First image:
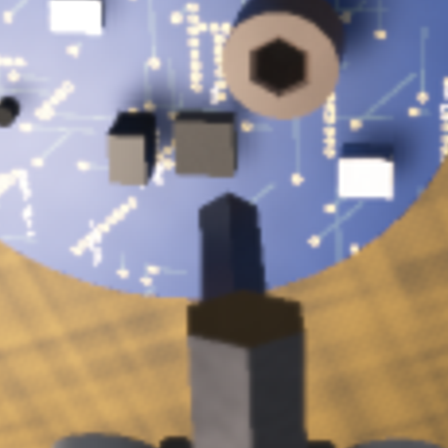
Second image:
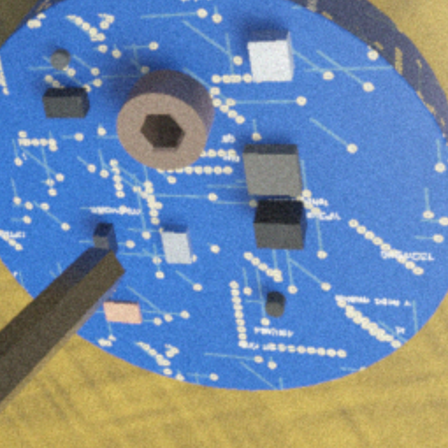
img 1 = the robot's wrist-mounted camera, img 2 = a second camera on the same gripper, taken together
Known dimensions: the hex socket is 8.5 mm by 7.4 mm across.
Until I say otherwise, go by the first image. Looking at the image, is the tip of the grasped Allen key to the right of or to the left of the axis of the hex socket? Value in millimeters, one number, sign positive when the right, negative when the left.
0.0
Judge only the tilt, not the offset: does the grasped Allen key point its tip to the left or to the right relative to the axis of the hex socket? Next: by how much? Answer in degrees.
8° left
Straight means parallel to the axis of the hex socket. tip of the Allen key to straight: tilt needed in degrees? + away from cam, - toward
-11°
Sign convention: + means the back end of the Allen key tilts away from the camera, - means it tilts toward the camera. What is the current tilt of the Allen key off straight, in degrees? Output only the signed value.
-11
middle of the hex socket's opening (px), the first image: [279, 67]
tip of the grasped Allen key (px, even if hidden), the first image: [228, 220]
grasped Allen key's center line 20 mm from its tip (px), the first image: [233, 295]
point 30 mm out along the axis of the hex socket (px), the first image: [246, 167]
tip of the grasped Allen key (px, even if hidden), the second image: [104, 266]
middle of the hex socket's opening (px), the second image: [160, 132]
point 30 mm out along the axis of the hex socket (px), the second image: [123, 220]
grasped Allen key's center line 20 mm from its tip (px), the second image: [45, 325]
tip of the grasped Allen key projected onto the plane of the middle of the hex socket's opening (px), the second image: [160, 132]
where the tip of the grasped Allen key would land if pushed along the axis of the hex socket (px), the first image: [279, 66]
